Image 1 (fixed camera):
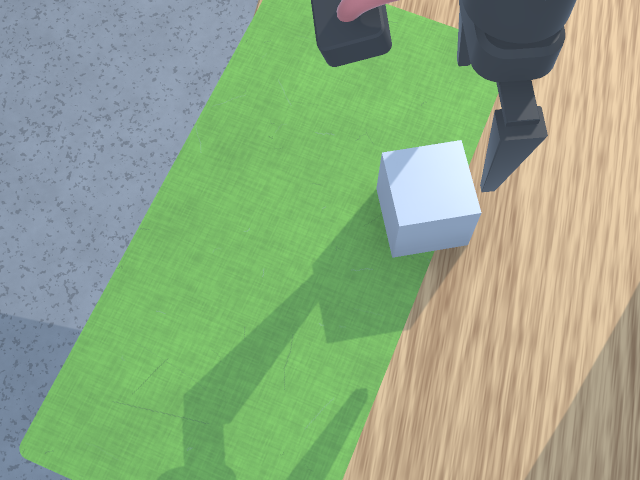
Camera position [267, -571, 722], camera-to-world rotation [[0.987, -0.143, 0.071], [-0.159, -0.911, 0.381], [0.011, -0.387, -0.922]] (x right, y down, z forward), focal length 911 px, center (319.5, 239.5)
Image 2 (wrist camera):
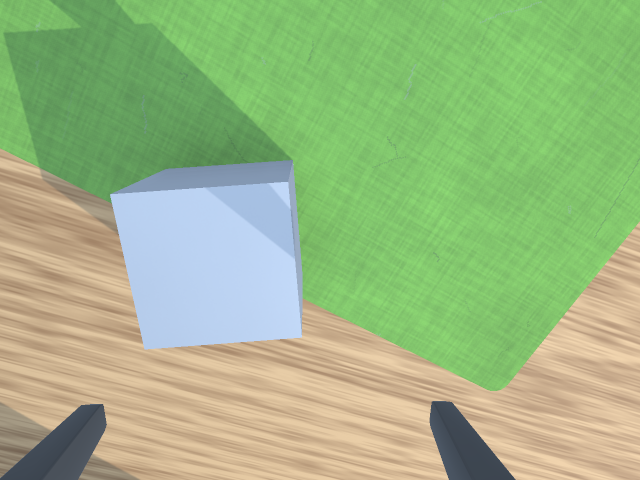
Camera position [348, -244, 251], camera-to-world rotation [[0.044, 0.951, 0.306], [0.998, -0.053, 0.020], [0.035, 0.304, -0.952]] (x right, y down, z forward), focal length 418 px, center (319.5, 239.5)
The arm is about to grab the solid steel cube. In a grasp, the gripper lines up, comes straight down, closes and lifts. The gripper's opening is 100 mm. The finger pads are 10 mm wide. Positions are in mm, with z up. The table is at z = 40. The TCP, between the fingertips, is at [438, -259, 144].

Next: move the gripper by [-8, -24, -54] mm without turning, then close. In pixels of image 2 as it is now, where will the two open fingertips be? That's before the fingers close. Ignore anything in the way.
[101, 312] and [338, 312]

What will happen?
It swings in the fingers, since they grip too far from its center of mass.

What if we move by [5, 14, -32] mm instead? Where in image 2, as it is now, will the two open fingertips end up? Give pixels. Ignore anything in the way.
[183, 364] and [442, 362]

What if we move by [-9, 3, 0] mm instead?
[110, 388] and [442, 385]

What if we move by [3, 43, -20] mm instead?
[255, 373] and [532, 371]

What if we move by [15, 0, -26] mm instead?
[144, 399] and [409, 397]

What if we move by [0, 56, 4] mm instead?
[288, 412] and [614, 409]

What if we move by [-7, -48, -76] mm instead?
[72, 294] and [285, 295]

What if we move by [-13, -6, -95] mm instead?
[172, 263] and [367, 264]
